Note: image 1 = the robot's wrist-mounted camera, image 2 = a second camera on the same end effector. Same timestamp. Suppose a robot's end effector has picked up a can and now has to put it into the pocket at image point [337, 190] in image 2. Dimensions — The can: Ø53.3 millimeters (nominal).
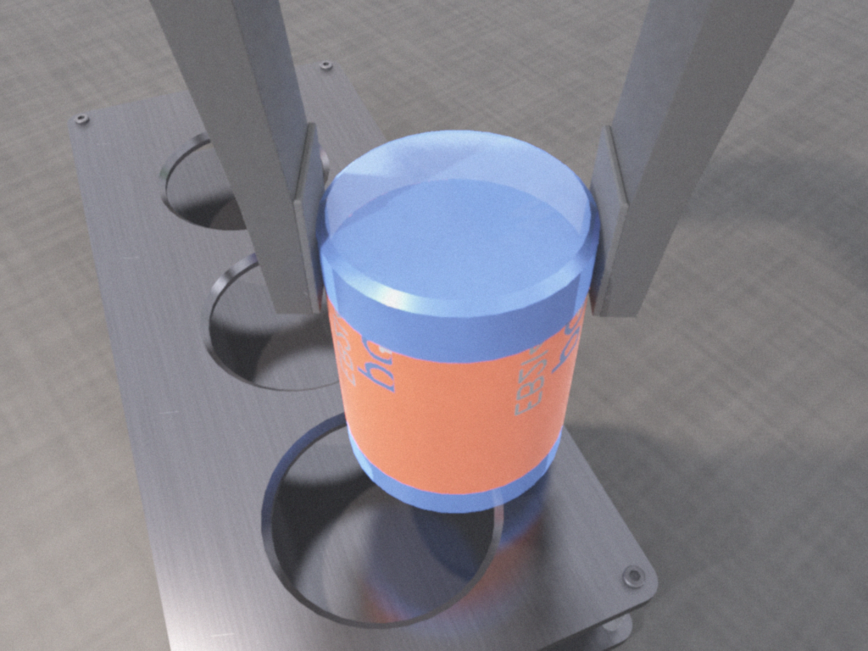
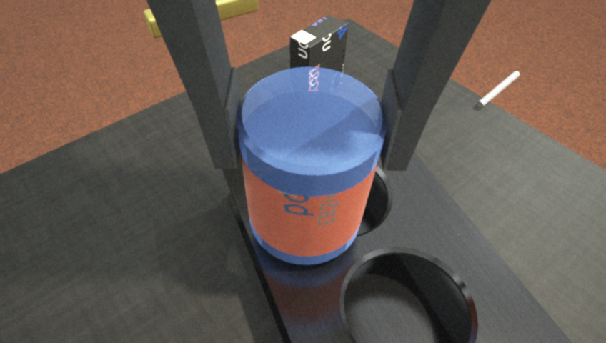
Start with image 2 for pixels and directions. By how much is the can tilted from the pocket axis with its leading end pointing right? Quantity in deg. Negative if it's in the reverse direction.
-1
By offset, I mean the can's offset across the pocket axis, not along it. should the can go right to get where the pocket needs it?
yes
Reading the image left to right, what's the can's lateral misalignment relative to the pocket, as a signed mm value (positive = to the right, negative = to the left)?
-15.4 mm
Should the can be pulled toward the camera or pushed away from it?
pushed
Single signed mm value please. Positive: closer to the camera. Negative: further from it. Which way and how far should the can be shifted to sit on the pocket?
-21.9
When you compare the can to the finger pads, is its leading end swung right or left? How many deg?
Left, 1 degree
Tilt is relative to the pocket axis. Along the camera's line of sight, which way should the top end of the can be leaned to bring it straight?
Away from the camera
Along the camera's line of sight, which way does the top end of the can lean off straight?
Toward the camera
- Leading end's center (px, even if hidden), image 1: (454, 422)
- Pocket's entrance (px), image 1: (382, 505)
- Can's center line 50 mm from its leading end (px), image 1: (456, 281)
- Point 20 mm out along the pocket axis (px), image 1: (378, 464)
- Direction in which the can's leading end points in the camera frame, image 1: [0.01, 0.67, 0.74]
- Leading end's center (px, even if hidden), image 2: (304, 215)
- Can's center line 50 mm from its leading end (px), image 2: (309, 148)
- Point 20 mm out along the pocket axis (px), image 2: (340, 165)
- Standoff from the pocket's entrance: 6.1 mm
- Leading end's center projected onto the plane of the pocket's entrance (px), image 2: (304, 222)
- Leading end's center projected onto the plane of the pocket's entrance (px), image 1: (453, 434)
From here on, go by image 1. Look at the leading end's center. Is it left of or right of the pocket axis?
Right
